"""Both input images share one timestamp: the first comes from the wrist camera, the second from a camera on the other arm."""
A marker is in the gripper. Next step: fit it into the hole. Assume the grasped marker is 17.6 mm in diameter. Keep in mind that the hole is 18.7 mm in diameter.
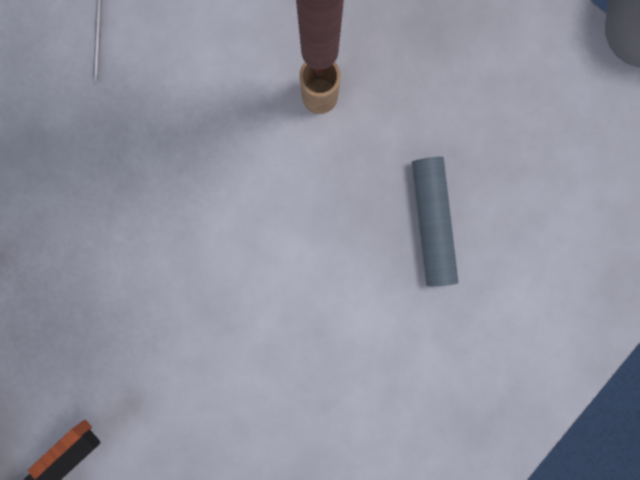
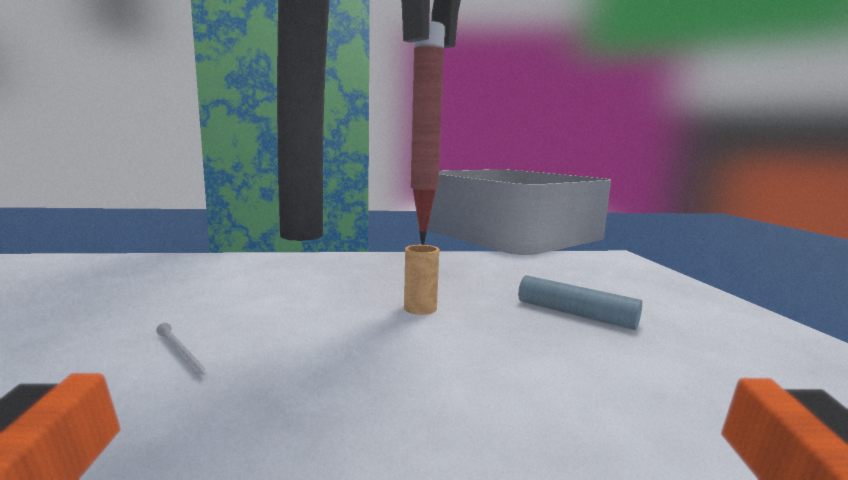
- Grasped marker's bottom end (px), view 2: (422, 244)
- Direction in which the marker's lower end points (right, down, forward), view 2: [-0.03, 0.98, 0.21]

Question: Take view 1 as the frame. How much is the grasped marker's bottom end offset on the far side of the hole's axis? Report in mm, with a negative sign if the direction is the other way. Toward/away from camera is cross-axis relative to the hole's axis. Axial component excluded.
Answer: 0
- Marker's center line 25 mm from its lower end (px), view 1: (319, 59)
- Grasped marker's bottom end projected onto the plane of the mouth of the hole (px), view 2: (422, 248)
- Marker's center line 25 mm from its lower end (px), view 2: (423, 206)
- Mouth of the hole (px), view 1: (319, 75)

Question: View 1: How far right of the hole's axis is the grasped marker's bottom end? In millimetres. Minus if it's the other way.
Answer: 0

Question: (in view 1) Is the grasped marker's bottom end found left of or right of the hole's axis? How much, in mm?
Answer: 0 mm
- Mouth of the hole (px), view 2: (422, 248)

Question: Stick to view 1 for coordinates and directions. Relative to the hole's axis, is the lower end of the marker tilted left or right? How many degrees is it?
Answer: 0.0 degrees
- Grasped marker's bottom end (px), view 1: (319, 74)
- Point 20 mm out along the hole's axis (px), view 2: (423, 218)
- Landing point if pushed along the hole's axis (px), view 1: (319, 76)

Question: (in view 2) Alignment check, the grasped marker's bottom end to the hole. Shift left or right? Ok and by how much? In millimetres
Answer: 0 mm
